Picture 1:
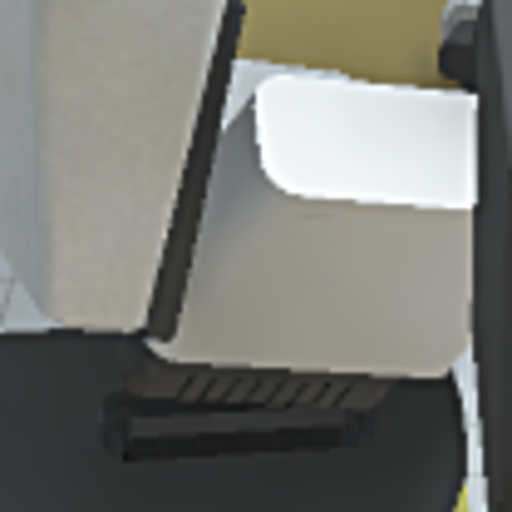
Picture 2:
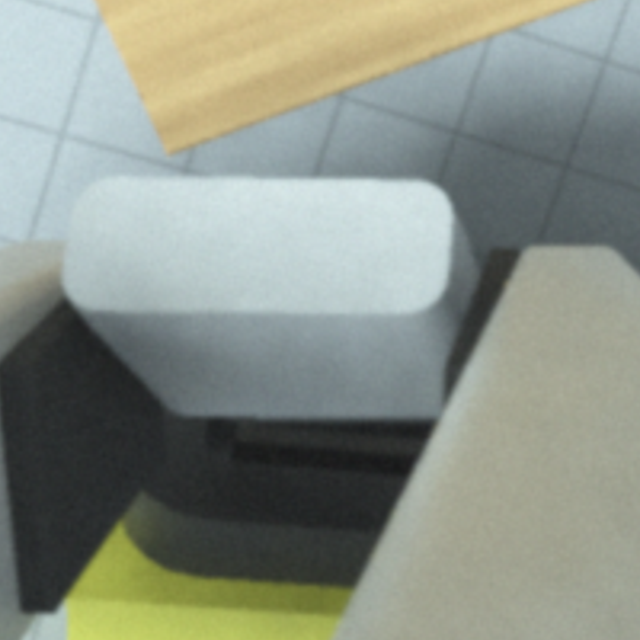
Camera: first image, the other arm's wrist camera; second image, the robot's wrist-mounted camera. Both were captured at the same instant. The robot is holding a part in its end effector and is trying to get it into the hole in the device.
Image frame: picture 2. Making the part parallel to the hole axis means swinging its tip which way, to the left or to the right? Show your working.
Tip at x=352, y=394
30 mm back along its center line: x=272, y=264
If it were straight, that would be at x=403, y=231
The difference has a component of 114.6 px to the left
At about 15.1 px/mm, that's 114.6 / 15.1 = 7.6 mm
Its rear end leans asin(7.6 / 30) = 15° that way, so its tip points to the right
Answer: Left
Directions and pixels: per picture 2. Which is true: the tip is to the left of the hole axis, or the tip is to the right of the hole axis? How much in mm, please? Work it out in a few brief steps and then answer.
Tip at x=352, y=394, hole at x=337, y=437
Gap along the axis ≈ 9.8 mm
Pushed straight in, it lands at x=338, y=436
Its miss has a component of 1.0 px to the right
Scale that way ≈ 11.8 px/mm
Offset = 1.0 / 11.8 = 0.1 mm
Answer: 0.1 mm right
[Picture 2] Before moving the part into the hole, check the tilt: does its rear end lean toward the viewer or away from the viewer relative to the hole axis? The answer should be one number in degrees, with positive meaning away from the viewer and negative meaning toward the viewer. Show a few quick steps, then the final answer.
Tip at x=352, y=394
30 mm back along its center line: x=272, y=264
If it were straight, that would be at x=403, y=231
The difference has a component of 59.9 px toward the viewer
At about 13.21 px/mm, that's 59.9 / 13.21 = 4.5 mm
Its rear end leans asin(4.5 / 30) = 9° that way, so its tip points away from the viewer
Answer: -9
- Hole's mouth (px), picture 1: x=239, y=417
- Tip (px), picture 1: x=250, y=373
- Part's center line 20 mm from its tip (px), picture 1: x=349, y=244
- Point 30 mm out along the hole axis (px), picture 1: x=278, y=267
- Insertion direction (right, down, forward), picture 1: [-0.15, 0.50, 0.85]
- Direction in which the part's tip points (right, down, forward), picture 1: [-0.40, 0.57, 0.71]
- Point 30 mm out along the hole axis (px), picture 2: x=383, y=292
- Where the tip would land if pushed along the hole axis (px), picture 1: x=238, y=419
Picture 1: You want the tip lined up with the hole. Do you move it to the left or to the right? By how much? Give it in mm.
0.1 mm right
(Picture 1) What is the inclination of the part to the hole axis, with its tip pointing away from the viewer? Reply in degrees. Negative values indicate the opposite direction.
-11
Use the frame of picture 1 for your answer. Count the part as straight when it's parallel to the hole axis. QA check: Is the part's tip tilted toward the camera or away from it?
The tip is tilted 11° toward the camera.
